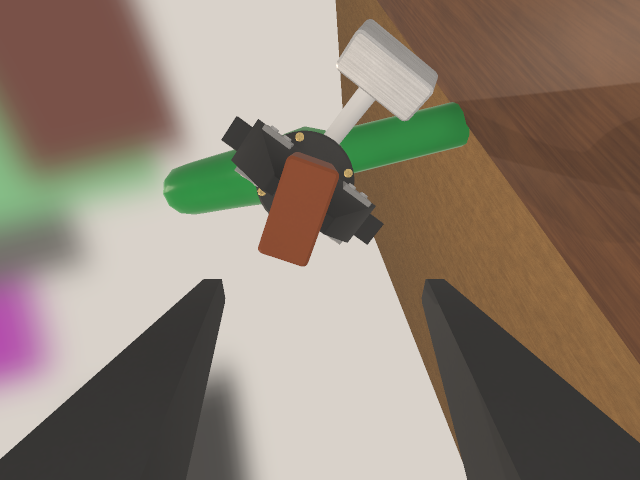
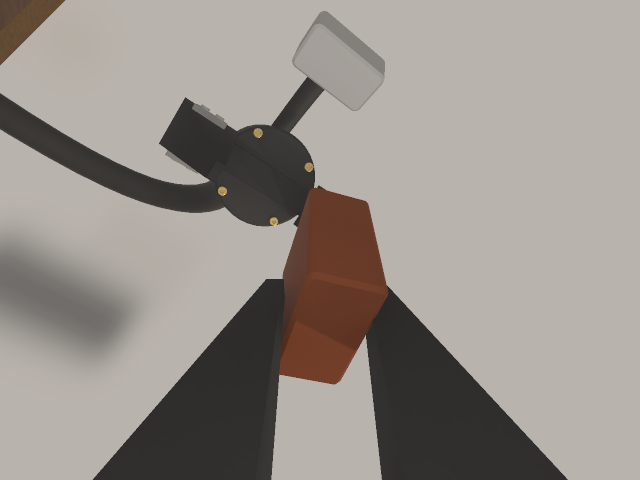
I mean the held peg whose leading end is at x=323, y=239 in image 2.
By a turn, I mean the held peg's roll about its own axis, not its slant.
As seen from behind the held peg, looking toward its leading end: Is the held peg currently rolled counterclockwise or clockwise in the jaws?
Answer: Clockwise
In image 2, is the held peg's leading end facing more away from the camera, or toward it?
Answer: Away
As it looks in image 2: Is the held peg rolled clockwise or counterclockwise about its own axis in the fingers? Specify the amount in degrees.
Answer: 17 degrees clockwise
